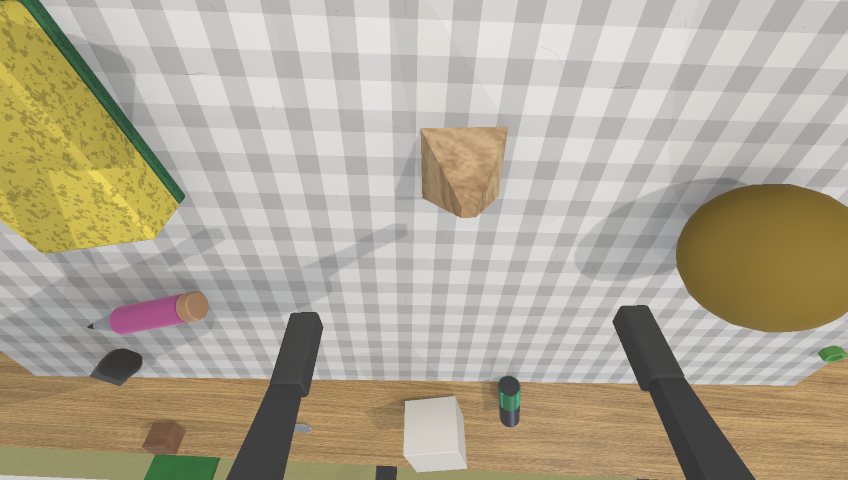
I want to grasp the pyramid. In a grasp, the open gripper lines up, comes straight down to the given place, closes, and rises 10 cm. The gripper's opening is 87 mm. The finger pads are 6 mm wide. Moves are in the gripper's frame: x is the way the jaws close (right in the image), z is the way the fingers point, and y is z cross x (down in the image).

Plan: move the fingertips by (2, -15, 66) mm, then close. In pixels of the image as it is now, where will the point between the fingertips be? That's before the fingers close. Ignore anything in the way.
(460, 154)

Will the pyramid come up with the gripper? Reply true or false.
false

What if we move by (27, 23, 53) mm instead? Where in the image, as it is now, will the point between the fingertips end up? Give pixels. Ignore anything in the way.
(516, 244)

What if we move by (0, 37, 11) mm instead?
(460, 347)

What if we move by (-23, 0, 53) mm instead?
(398, 205)

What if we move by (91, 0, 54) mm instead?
(686, 197)

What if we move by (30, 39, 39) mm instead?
(524, 292)

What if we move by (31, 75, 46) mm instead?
(513, 325)

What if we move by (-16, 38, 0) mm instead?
(418, 378)

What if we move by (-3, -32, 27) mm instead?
(455, 174)
